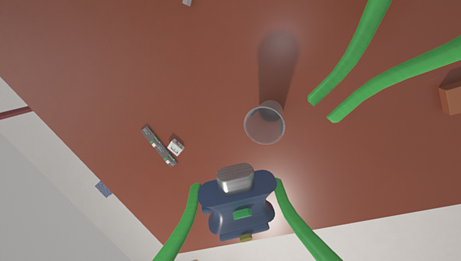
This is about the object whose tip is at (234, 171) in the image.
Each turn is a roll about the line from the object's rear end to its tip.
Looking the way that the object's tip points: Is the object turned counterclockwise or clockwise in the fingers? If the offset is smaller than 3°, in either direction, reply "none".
clockwise
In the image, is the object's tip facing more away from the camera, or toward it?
toward
